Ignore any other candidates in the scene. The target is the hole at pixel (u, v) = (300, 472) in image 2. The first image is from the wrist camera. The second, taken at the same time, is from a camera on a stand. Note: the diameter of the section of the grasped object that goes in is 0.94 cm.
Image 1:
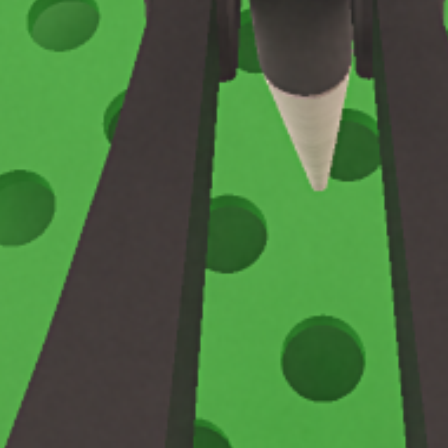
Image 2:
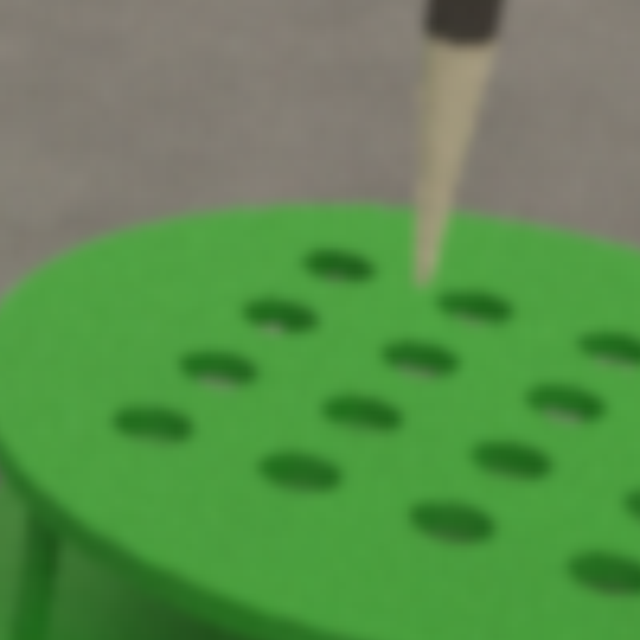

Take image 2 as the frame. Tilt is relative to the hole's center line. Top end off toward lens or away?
away
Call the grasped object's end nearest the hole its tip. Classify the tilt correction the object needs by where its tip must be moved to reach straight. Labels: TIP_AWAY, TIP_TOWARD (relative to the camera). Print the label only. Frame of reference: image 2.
TIP_AWAY
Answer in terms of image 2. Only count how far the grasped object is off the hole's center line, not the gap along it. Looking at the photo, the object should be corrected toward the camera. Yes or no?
Yes
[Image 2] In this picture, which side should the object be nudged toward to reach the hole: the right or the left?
It should be nudged toward the left.
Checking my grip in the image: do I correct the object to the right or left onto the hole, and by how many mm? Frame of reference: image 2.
Left, 11.5 mm
